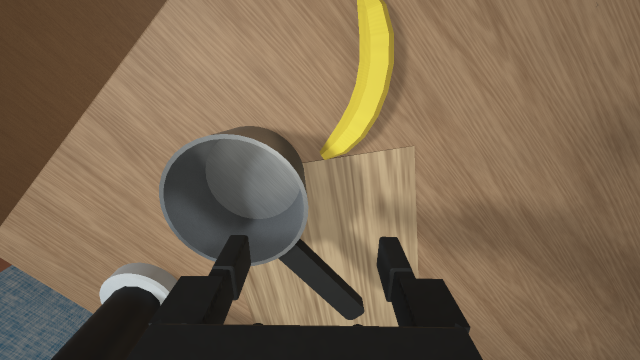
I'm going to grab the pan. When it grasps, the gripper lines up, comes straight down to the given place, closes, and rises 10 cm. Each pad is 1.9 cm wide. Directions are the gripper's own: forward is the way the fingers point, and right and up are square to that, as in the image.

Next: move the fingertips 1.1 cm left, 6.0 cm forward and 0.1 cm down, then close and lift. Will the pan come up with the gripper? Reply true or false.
false
